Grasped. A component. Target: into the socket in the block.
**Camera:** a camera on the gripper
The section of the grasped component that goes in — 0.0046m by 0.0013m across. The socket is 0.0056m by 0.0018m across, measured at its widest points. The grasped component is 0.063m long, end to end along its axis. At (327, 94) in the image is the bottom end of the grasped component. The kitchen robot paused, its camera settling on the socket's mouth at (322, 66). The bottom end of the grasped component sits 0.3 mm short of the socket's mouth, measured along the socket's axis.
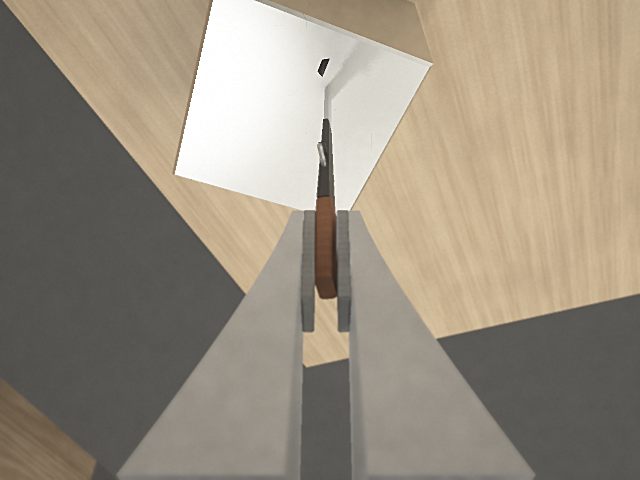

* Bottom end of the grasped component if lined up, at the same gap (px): (322, 67)
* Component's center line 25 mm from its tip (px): (327, 155)
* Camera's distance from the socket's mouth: 14.1 cm
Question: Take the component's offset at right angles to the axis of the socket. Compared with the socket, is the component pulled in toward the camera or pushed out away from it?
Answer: Pushed out
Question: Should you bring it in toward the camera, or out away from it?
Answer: In toward the camera
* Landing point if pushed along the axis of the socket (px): (327, 93)
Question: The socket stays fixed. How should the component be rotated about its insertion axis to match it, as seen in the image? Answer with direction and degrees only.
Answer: clockwise 31.0 degrees
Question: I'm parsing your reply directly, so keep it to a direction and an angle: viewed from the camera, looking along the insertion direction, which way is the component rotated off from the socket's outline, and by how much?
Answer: counterclockwise 31.0°
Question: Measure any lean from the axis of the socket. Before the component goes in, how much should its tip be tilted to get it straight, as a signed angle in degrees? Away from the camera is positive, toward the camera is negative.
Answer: +5.3°
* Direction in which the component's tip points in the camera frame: [0.01, -0.77, 0.64]
